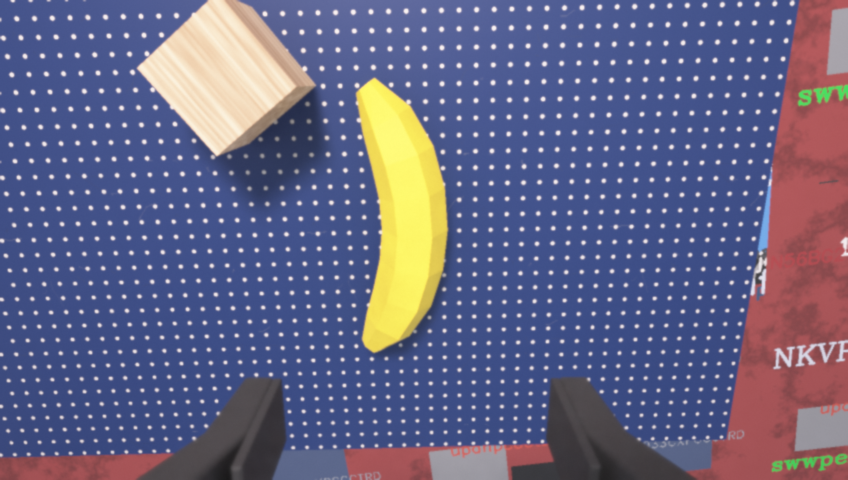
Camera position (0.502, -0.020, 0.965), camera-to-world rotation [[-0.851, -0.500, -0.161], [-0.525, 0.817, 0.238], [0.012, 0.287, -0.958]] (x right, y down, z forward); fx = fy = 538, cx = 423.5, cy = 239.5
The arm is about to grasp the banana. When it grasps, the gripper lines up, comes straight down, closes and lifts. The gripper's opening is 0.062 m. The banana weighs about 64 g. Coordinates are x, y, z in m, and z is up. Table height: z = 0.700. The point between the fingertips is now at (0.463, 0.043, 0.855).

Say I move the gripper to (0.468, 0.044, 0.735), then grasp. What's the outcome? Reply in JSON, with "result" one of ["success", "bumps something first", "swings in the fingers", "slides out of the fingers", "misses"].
{"result": "misses"}

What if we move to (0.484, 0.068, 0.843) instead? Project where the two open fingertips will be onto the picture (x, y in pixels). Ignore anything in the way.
(177, 417) and (415, 416)

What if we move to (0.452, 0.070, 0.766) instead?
(328, 341) and (480, 341)
